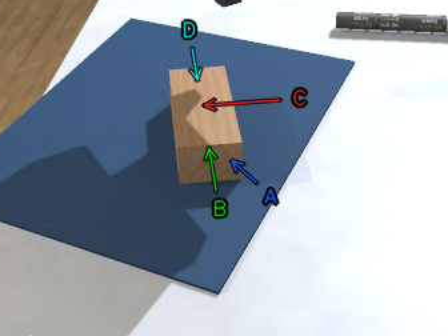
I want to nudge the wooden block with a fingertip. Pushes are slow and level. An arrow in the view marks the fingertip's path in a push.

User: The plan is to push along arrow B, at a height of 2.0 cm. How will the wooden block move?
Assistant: It slides along with almost no turn.
